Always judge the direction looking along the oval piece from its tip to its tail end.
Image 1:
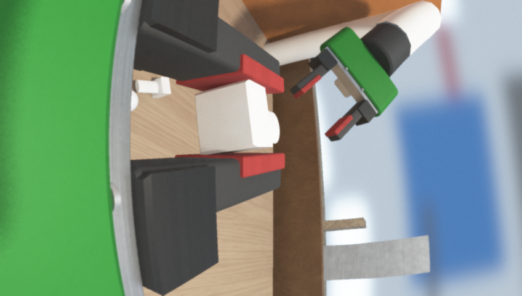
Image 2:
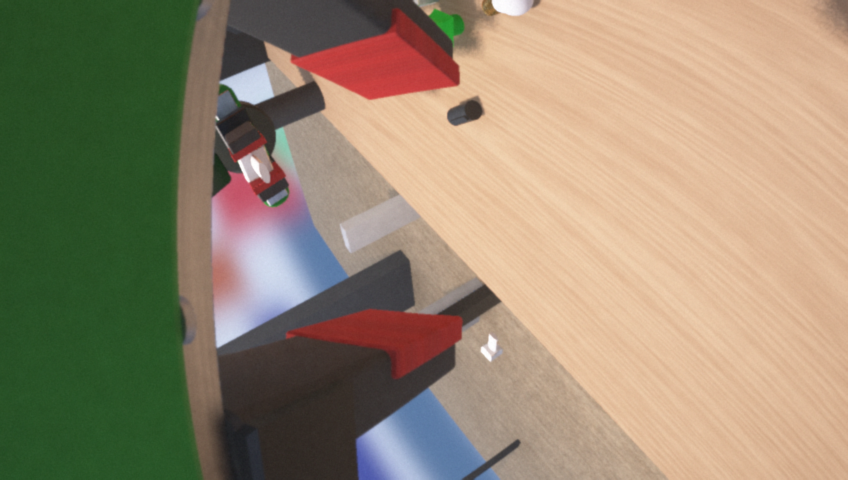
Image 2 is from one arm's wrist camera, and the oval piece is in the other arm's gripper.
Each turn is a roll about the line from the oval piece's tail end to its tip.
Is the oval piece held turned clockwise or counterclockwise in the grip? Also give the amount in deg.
clockwise, 8 degrees
